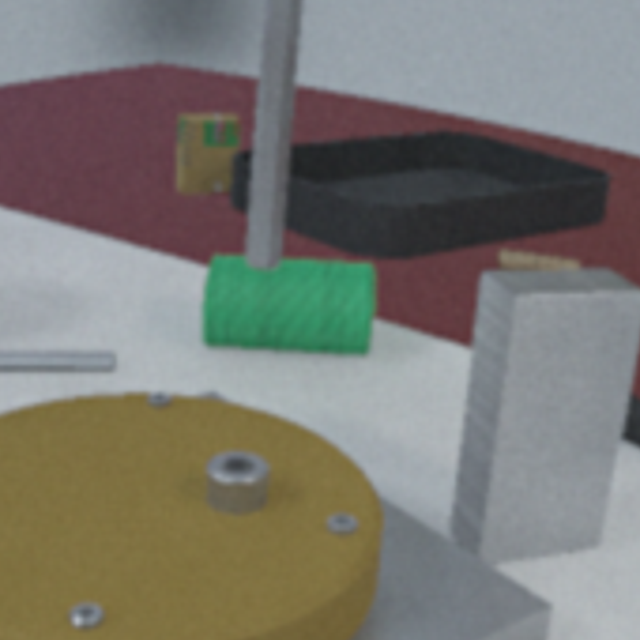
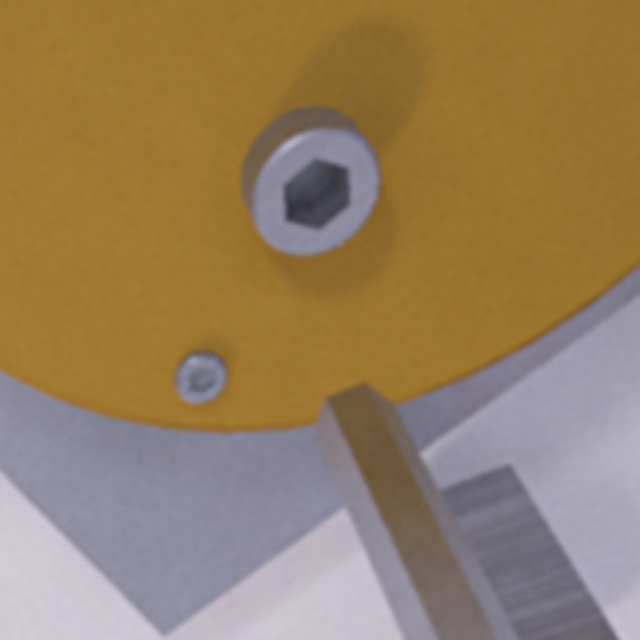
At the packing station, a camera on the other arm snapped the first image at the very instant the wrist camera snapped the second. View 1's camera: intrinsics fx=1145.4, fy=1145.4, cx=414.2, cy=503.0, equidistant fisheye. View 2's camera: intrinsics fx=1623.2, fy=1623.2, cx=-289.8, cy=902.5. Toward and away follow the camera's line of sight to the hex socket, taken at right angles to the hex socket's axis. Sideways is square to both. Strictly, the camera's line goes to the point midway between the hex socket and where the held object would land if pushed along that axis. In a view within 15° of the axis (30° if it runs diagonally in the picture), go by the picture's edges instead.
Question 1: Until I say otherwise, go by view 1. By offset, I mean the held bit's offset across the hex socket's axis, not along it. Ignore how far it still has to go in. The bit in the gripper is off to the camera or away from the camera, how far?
To the camera, 5.1 mm.
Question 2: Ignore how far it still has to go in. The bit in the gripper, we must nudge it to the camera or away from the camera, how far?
Away from the camera, 5.1 mm.
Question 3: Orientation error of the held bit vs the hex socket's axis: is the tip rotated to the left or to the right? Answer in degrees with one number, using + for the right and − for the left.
-1.1
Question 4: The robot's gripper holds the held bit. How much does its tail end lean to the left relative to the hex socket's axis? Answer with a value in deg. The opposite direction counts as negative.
-1.1
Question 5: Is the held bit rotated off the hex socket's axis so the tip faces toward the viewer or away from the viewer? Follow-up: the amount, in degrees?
0.4° toward
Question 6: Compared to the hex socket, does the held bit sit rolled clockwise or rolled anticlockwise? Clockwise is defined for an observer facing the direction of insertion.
clockwise
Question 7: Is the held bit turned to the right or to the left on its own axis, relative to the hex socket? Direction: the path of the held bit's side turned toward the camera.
left
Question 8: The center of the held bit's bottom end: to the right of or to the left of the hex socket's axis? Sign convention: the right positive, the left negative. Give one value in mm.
3.3
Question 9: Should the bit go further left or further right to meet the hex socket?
left
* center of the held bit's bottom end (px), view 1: (262, 265)
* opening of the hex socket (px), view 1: (237, 465)
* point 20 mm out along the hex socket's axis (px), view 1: (240, 373)
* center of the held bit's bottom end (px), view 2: (351, 416)
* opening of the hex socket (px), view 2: (317, 194)
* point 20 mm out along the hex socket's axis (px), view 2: (358, 265)
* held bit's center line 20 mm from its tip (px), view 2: (409, 536)
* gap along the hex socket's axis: 43.5 mm
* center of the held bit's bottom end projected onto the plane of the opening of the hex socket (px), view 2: (263, 235)
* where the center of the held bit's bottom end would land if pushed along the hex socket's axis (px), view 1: (253, 477)
